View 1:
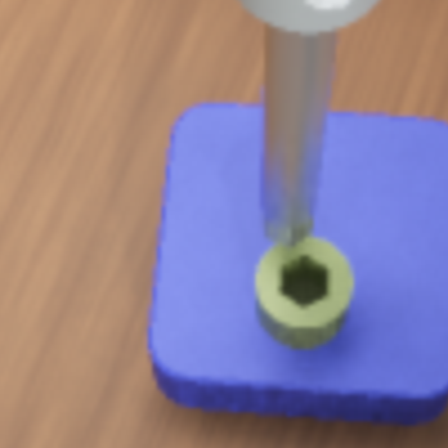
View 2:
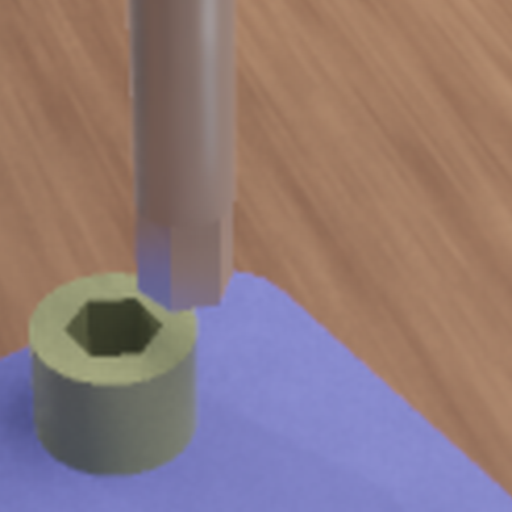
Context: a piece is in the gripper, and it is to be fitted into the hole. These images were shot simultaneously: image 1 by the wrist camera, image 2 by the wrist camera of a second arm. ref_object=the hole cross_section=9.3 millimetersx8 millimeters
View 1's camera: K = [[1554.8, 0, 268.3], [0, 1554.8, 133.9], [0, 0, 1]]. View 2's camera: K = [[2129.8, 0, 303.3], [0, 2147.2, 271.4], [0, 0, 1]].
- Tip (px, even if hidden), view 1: x=286, y=223
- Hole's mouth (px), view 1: x=304, y=281
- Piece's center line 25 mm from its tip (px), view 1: x=291, y=162
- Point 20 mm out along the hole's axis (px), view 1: x=309, y=236
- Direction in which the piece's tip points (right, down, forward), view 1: [-0.02, 0.41, 0.91]
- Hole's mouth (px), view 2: x=113, y=327
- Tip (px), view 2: x=185, y=287
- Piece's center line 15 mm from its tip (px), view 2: x=183, y=149
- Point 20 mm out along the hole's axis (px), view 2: x=108, y=152
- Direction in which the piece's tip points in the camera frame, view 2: [-0.02, 0.78, 0.62]
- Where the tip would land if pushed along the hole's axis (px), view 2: x=185, y=351
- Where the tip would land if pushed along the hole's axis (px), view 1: x=285, y=241

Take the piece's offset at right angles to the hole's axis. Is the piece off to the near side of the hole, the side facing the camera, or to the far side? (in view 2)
near

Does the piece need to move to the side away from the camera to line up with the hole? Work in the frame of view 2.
Yes

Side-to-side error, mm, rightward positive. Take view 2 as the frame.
7 mm

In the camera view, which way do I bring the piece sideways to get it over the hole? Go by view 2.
To the left

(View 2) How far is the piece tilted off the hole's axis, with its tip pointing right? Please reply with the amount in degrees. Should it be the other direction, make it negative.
1

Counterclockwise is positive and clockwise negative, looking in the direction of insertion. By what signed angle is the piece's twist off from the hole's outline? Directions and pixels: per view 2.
+10°

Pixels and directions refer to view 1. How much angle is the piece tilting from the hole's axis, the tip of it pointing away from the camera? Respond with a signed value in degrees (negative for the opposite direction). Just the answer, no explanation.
1
